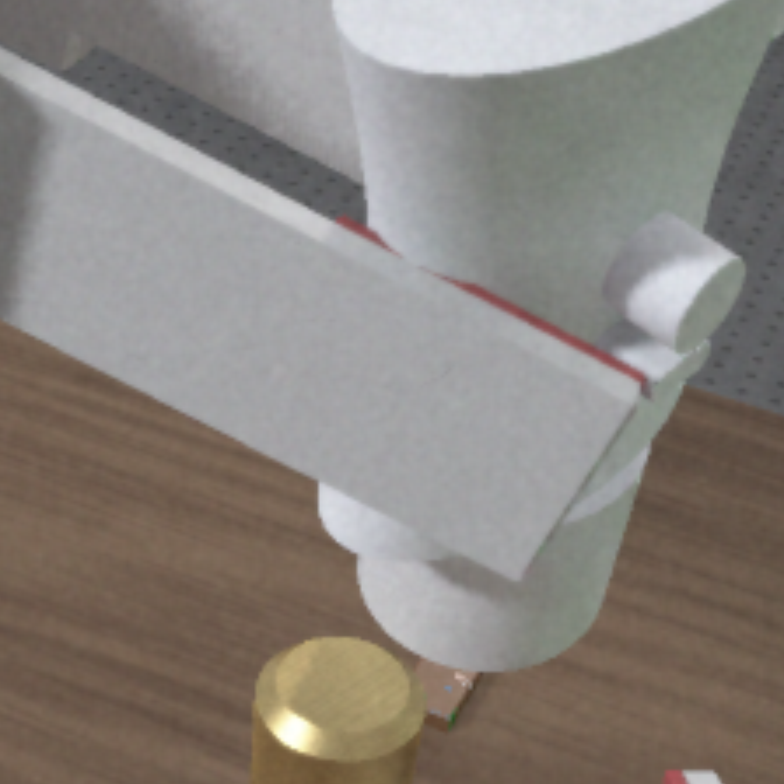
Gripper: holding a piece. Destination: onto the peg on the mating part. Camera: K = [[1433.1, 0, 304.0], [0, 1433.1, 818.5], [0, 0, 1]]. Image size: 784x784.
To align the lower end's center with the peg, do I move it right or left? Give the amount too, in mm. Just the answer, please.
12 mm left
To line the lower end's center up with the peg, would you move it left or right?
left
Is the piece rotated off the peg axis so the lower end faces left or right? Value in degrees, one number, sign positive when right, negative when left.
1
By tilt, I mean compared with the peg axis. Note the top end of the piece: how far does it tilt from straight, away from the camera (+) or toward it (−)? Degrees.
-11°
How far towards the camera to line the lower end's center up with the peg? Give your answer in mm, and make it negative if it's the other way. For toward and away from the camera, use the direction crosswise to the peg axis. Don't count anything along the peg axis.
17
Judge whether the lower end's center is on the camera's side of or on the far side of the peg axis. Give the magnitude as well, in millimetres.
17 mm to the far side
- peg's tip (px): (342, 683)
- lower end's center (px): (480, 571)
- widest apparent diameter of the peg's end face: 134 px
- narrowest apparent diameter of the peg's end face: 94 px
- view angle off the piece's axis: 39°
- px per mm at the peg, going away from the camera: 7.0
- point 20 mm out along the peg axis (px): (362, 527)
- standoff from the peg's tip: 3 mm
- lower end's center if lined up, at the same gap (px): (345, 664)
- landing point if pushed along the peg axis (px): (476, 590)
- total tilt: 11°
